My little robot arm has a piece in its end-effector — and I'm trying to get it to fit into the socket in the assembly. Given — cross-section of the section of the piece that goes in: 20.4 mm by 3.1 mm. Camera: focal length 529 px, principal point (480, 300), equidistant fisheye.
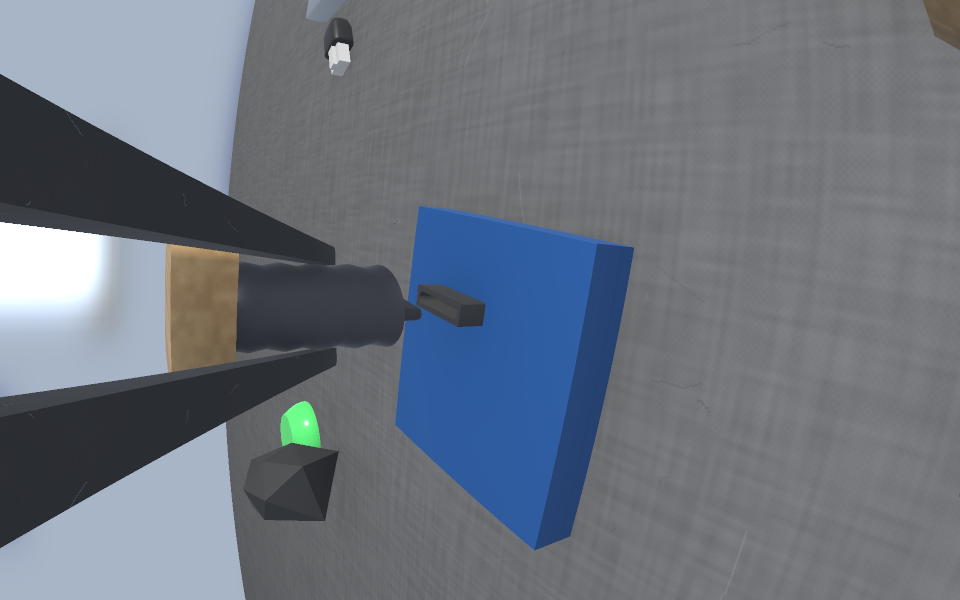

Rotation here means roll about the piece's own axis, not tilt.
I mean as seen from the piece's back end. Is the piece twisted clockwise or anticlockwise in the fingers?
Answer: clockwise

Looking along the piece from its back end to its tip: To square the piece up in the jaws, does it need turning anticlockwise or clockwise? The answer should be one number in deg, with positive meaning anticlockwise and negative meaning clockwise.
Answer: 16
